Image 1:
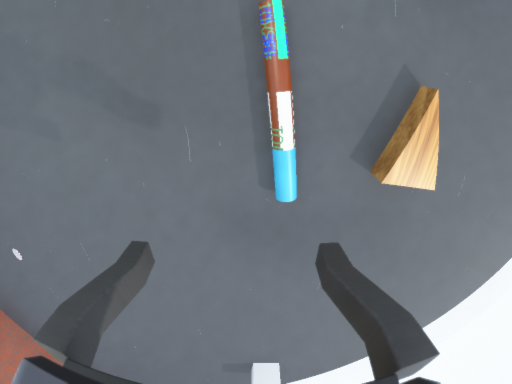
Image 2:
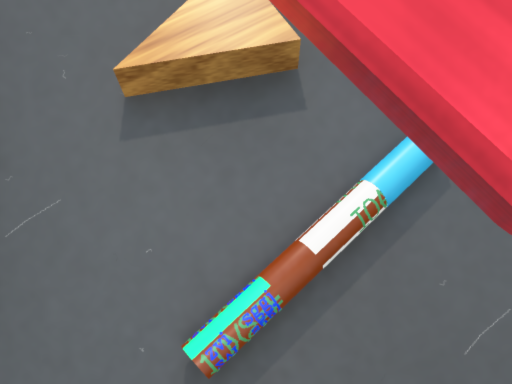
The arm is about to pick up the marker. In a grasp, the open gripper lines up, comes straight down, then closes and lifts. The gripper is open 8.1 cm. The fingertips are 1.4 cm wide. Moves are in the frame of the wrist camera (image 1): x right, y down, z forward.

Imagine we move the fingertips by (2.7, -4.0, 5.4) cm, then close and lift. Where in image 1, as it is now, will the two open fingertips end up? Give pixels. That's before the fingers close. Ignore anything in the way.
(220, 177) and (335, 177)

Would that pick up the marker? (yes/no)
no
